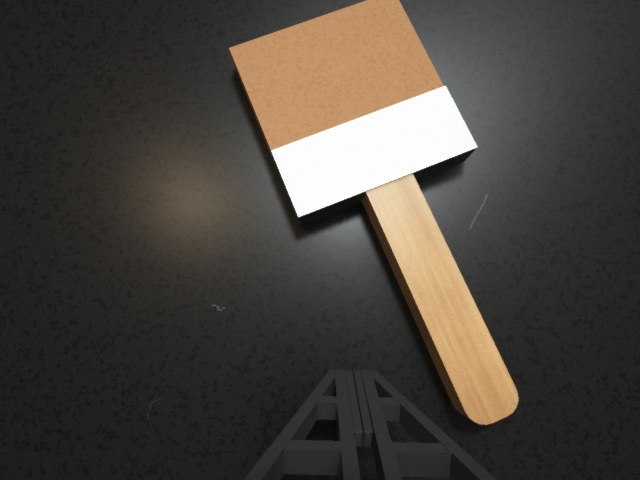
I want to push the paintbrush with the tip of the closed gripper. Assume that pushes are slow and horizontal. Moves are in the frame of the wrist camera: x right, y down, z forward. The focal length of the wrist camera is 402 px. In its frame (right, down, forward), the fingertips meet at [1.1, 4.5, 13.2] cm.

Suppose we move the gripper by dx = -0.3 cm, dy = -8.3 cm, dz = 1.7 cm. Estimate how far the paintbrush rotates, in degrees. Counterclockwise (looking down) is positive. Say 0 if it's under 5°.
-16

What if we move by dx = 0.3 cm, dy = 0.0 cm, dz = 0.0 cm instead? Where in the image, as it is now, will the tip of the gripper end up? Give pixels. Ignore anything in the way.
[362, 376]

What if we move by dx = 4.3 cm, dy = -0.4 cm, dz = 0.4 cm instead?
[479, 359]
